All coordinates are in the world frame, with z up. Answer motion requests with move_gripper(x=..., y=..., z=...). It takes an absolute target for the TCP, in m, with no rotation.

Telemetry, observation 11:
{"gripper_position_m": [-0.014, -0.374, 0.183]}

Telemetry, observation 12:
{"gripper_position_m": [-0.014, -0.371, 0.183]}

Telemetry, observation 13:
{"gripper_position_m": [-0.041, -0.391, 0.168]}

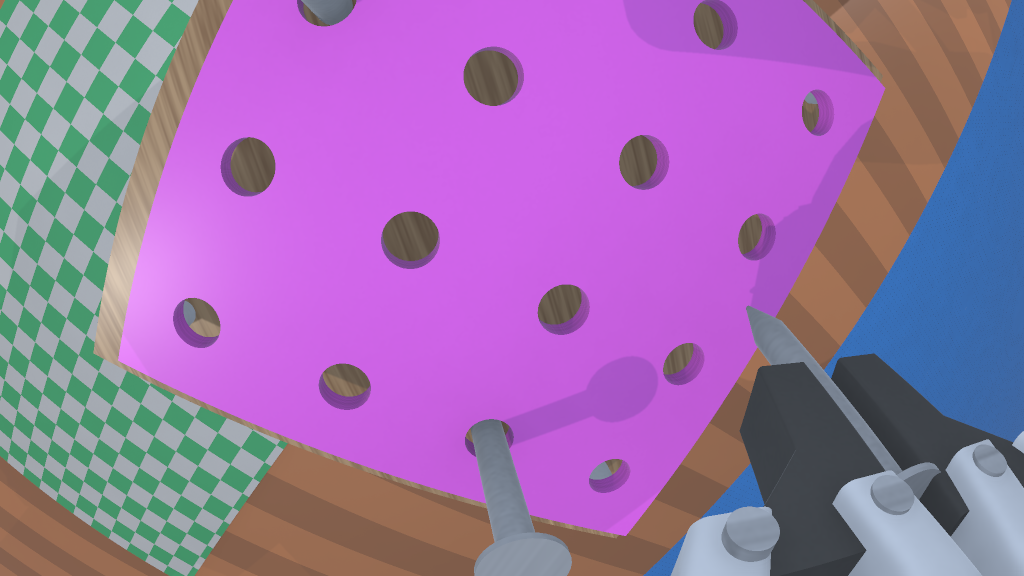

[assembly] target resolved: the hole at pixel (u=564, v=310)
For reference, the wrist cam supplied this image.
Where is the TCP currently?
[-0.041, -0.391, 0.168]
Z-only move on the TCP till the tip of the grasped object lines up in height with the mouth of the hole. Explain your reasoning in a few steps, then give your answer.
Now at [-0.041, -0.391, 0.168]
Move by [0.000, 0.000, -0.005]
x: -0.041 + 0.000 = -0.041
y: -0.391 + 0.000 = -0.391
z: 0.168 - 0.005 = 0.163
So: move_gripper(x=-0.041, y=-0.391, z=0.163)
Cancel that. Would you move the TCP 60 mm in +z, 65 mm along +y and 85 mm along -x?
move_gripper(x=-0.126, y=-0.326, z=0.228)
